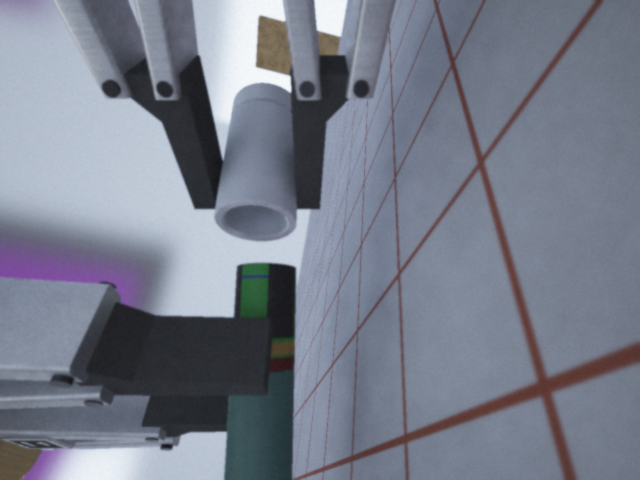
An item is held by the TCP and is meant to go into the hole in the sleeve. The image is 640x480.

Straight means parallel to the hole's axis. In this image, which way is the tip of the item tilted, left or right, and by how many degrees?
Left, 2 degrees

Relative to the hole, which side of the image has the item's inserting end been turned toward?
Left

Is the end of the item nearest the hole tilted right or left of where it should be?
left

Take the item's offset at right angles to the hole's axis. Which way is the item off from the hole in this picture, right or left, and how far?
Right, 5.2 mm

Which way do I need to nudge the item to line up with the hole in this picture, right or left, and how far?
Left, 5.2 mm

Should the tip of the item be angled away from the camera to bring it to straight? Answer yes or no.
yes

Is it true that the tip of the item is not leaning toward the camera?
No

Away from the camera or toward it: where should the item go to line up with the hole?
Toward it

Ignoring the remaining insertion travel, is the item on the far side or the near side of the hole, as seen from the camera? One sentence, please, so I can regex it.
It is on the far side.
